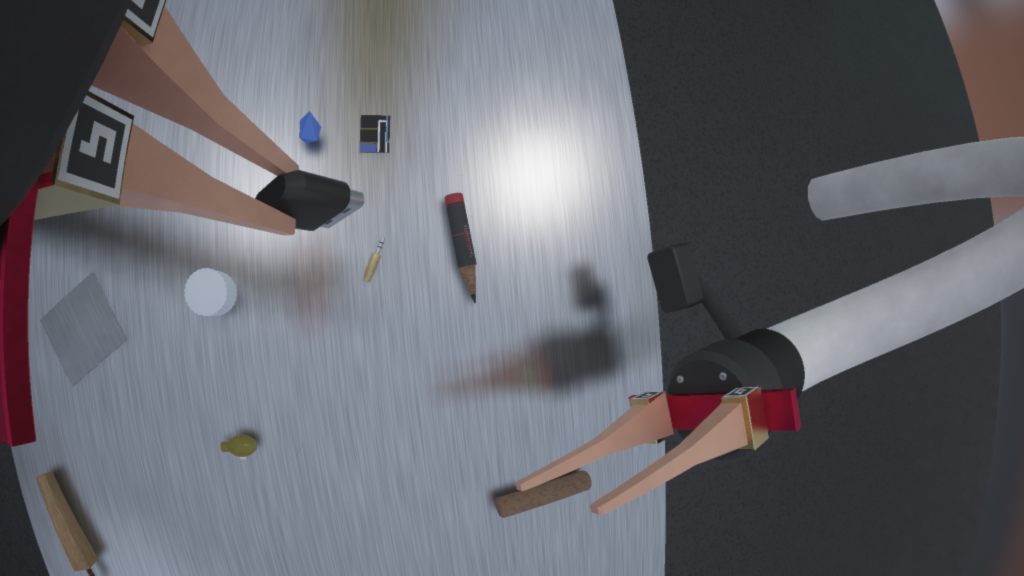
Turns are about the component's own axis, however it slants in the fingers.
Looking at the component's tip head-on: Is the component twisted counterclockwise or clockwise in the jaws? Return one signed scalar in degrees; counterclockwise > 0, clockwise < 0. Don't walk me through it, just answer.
-18
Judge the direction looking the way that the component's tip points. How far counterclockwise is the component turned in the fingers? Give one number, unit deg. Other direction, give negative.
+18
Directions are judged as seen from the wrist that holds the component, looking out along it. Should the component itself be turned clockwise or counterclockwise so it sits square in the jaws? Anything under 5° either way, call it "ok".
clockwise
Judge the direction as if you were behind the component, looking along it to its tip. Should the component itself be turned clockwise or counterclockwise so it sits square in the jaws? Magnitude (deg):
clockwise, 18°
